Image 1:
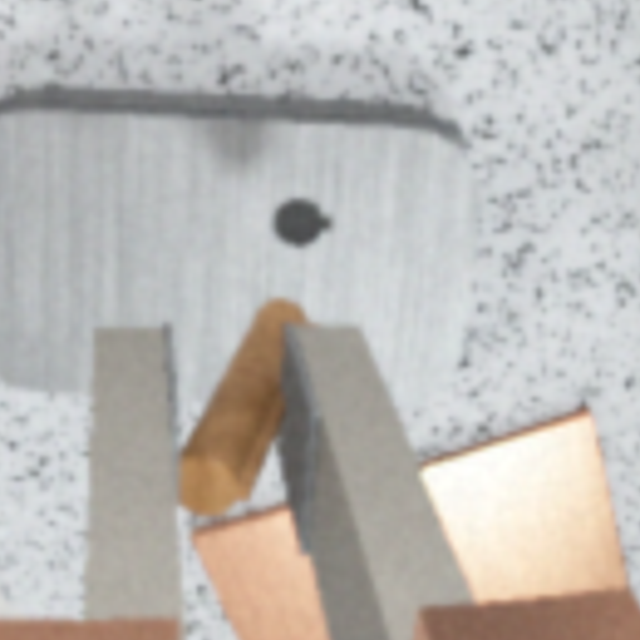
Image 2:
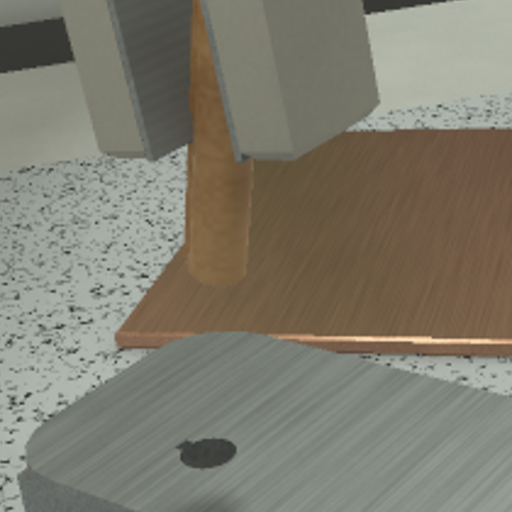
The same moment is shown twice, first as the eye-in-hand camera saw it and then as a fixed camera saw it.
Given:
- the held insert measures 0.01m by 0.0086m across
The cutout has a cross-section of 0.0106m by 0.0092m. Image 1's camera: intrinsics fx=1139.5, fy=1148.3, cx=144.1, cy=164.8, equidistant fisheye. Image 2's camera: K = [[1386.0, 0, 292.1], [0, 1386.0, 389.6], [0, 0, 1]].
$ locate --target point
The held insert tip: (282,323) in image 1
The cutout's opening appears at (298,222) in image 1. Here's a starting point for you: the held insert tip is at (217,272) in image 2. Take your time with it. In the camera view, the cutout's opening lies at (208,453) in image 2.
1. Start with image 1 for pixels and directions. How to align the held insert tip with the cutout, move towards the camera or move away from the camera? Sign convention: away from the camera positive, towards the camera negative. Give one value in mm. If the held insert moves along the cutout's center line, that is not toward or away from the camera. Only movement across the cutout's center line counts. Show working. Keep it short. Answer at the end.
Image 1: tip at (282,323), cutout at (298,222)
Image 2: tip at (217,272), cutout at (208,453)
Let g be the gap along the axis, d the offset away from image 1's camera, and s the offset to the right in image 1
s ≈ -3.6 mm
In image 1 it looks 14.9 mm out along the axis: 0.36 g + 0.93 d + 0.02 s = 14.9
In image 2 it looks 26.6 mm out along the axis: 0.86 g + 0.41 d + 0.31 s = 26.6
Solving: g = 30.1 mm, d = 4.4 mm
So: -4.4
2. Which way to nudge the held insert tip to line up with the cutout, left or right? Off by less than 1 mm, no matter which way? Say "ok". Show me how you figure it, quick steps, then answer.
Tip at (282,323), cutout at (298,222)
Gap along the axis ≈ 30.3 mm
Pushed straight in, it lands at (279,247)
Its miss has a component of 20.4 px left
Scale that way ≈ 5.66 px/mm
Offset = 20.4 / 5.66 = 3.6 mm
So: right
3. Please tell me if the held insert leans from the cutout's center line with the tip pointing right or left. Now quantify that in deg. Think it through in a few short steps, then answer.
Tip at (282,323)
30 mm back along its center line: (235,420)
If it were straight, that would be at (285,425)
The difference has a component of 50.4 px left
At about 7.74 px/mm, that's 50.4 / 7.74 = 6.5 mm
Its rear end leans asin(6.5 / 30) = 13° that way, so its tip points right
So: 13° right
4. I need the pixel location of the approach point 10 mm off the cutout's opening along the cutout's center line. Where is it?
(300,244)
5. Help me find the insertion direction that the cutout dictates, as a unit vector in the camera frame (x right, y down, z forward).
[0.10, -0.31, 0.95]
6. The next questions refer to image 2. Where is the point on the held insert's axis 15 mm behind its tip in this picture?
(222,184)
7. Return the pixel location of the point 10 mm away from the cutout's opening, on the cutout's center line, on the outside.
(199,399)
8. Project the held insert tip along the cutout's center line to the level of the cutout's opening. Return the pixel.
(241,443)
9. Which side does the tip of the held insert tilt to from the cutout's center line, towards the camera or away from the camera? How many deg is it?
9° away
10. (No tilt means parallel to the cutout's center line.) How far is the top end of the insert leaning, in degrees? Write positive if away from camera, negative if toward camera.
-9°
